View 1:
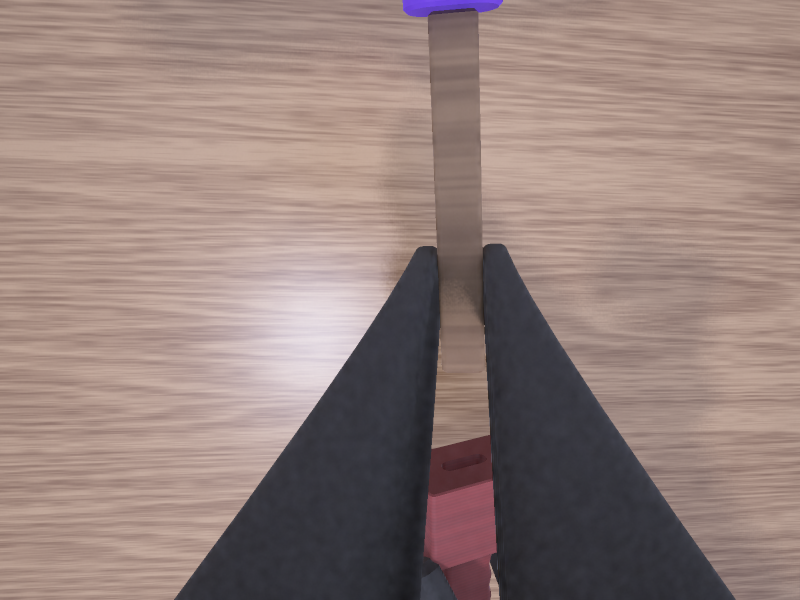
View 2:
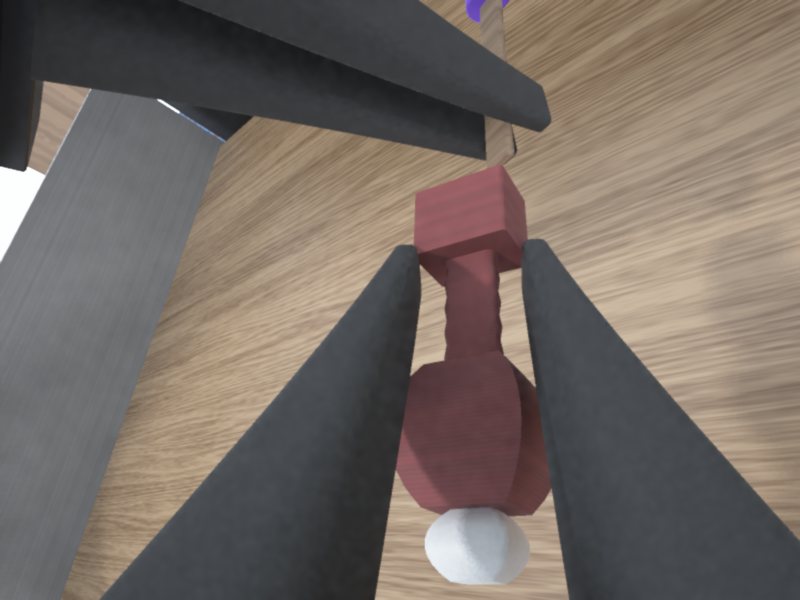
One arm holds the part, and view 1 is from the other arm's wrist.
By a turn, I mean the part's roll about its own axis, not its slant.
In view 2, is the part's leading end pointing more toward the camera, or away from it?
Away
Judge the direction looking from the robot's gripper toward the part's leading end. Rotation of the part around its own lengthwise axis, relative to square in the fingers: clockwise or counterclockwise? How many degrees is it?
Counterclockwise, 23 degrees
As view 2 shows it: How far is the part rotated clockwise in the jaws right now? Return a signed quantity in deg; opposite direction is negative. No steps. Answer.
-23
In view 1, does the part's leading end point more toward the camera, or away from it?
Toward
